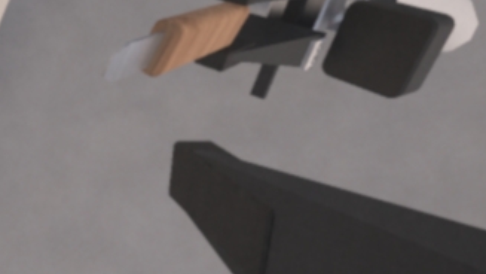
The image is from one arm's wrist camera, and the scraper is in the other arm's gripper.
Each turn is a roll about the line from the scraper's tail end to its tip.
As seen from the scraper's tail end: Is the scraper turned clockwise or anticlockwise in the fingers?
anticlockwise
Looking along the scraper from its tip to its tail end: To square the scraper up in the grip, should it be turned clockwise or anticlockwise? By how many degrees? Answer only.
10.5 degrees anticlockwise
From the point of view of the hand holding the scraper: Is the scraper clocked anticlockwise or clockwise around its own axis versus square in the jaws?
anticlockwise
